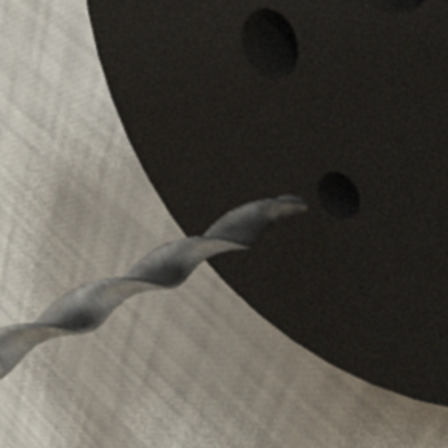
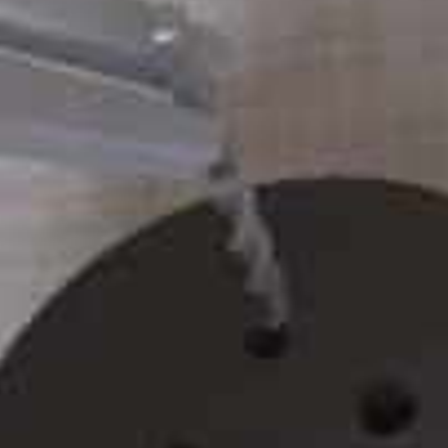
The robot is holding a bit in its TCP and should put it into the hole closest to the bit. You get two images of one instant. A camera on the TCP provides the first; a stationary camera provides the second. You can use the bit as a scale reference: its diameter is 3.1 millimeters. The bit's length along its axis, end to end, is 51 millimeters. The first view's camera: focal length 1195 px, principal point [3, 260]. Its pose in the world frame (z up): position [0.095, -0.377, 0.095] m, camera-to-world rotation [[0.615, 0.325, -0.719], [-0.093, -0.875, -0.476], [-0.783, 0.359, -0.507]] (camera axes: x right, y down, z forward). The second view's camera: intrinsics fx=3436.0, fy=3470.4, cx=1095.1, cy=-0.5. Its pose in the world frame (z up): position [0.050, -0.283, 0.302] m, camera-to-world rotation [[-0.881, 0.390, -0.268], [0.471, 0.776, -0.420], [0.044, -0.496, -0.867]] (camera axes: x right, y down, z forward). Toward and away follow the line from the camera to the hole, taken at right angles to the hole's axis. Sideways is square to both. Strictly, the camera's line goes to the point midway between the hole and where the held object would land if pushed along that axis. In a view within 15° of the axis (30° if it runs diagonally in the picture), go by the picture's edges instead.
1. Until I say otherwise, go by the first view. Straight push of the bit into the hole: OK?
No. Move the bit 1.0 mm down in the image and 1.2 mm toward the camera. Then push it straight in.
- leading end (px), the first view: [291, 204]
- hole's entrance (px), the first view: [338, 196]
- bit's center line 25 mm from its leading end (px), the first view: [27, 338]
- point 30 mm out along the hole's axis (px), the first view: [22, 359]
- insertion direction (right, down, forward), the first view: [0.78, -0.36, 0.51]
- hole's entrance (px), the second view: [266, 339]
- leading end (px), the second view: [278, 316]
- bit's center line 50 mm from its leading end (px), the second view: [165, 24]
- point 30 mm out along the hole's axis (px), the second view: [202, 179]
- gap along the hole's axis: 3.3 mm
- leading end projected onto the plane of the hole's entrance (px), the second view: [284, 332]
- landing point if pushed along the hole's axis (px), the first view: [320, 189]
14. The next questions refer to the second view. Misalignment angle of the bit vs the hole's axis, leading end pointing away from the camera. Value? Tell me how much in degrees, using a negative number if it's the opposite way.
0
